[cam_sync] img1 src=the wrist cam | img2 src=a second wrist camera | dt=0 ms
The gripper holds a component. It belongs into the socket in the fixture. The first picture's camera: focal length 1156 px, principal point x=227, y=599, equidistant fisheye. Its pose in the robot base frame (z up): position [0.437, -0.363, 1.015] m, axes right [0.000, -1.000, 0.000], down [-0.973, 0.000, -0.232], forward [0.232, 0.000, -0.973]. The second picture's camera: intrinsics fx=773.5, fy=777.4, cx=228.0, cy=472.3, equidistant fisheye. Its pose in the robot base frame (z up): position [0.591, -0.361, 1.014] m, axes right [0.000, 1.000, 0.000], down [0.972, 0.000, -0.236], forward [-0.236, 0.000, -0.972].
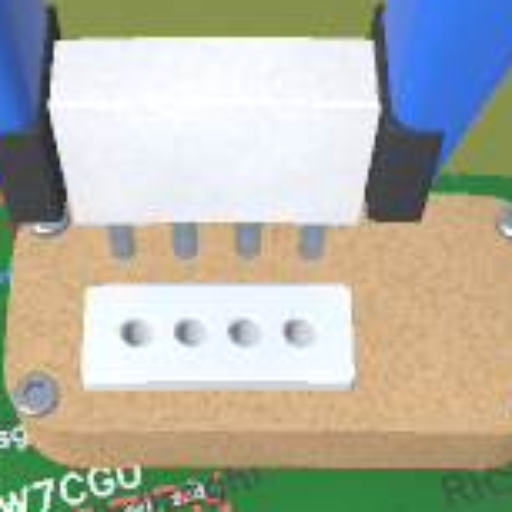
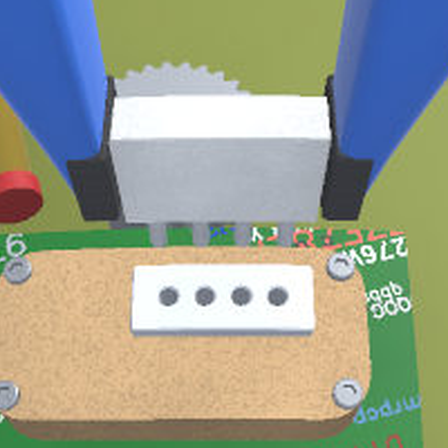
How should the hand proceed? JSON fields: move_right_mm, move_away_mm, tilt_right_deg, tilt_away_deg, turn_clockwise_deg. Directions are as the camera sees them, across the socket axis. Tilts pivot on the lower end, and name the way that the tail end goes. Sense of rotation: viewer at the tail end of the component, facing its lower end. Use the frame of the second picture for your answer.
{"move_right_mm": -0.1, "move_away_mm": -0.1, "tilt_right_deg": 0, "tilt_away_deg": -1, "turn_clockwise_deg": 0}
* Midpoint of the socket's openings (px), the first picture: x=218, y=329
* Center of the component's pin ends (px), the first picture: x=216, y=248
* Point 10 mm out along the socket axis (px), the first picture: x=218, y=297
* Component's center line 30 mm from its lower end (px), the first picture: x=215, y=108
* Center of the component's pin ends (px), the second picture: x=221, y=240
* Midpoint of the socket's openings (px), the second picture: x=222, y=295
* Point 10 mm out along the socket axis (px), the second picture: x=221, y=274
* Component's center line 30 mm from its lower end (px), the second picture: x=220, y=143
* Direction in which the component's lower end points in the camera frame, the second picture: [0.00, 0.24, 0.97]
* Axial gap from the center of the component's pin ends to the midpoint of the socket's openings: 23.6 mm
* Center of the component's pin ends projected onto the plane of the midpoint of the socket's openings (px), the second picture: x=222, y=295
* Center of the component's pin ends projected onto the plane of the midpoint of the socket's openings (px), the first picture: x=218, y=330
